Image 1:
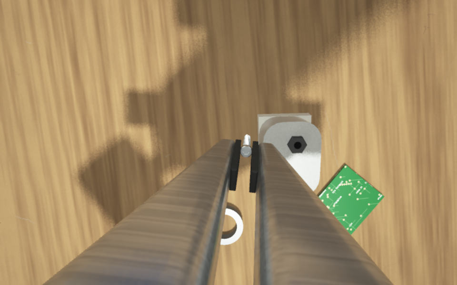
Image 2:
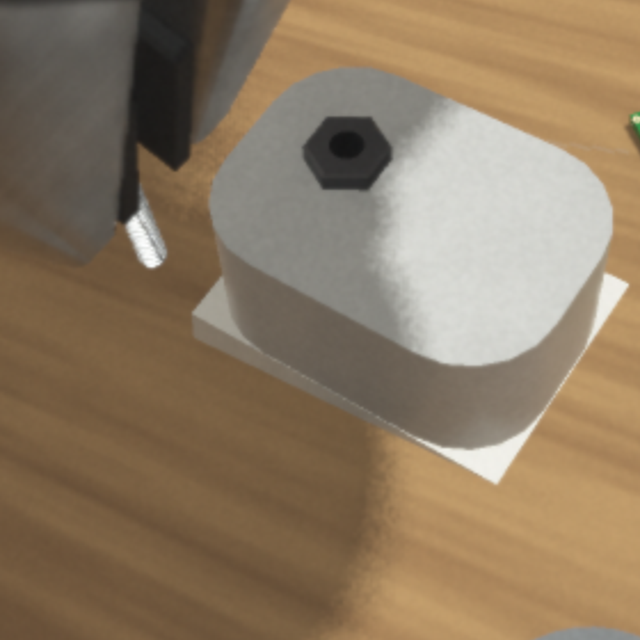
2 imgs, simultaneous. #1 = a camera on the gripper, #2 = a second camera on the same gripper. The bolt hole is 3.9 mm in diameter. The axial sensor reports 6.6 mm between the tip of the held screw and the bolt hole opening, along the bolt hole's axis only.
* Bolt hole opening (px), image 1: (297, 145)
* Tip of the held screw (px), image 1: (247, 137)
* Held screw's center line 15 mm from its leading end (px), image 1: (246, 145)
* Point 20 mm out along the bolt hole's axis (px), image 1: (309, 156)
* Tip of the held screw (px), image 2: (153, 255)
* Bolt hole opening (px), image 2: (346, 144)
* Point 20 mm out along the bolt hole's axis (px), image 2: (339, 20)
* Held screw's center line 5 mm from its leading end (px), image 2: (142, 230)
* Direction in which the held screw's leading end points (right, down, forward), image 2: [0.20, 0.47, 0.86]
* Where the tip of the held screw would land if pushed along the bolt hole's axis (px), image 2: (162, 290)
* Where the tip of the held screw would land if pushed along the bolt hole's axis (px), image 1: (246, 134)

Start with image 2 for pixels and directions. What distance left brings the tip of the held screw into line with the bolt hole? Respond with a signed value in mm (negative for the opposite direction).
-22

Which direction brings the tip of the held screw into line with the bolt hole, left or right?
Right

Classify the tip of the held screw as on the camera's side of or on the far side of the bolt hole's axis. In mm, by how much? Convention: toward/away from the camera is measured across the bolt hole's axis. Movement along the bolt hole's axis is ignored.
15 mm to the camera's side

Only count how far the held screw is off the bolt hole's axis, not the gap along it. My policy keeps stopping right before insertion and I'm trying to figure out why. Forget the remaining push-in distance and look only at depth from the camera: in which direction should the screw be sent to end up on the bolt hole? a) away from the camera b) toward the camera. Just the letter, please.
a

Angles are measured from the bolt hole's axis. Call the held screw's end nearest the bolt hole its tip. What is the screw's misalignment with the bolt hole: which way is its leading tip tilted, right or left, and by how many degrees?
Right, 4 degrees

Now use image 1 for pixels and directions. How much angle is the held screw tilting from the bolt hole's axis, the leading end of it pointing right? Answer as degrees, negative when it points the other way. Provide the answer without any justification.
5

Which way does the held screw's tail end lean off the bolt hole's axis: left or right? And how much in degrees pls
5° left
